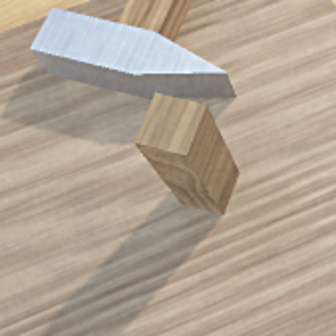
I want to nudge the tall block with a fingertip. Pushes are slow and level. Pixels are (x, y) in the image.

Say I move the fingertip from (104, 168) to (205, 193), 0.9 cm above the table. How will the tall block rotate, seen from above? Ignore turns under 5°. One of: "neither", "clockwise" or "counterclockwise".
counterclockwise
